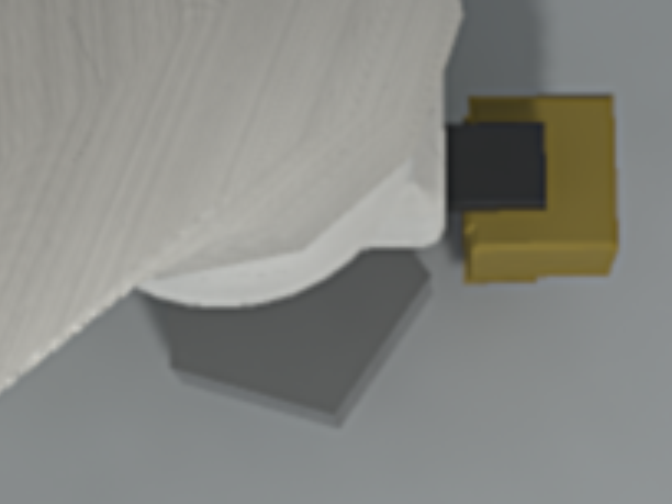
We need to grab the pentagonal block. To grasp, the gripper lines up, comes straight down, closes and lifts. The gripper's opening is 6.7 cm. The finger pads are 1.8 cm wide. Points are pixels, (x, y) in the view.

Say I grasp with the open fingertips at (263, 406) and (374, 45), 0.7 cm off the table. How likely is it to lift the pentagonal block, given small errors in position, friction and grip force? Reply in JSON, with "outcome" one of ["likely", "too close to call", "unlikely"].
{"outcome": "too close to call"}
